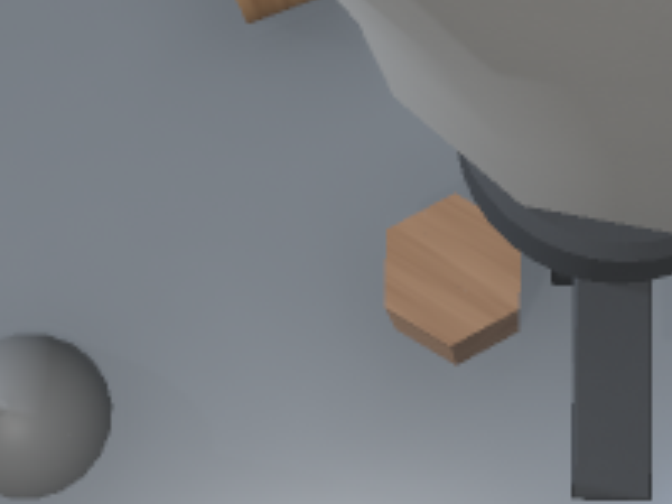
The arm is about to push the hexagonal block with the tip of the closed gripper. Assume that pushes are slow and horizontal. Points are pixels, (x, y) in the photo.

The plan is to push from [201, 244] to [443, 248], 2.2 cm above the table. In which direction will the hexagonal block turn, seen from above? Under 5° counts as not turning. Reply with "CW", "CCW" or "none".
CW

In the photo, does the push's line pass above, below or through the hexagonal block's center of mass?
Above it
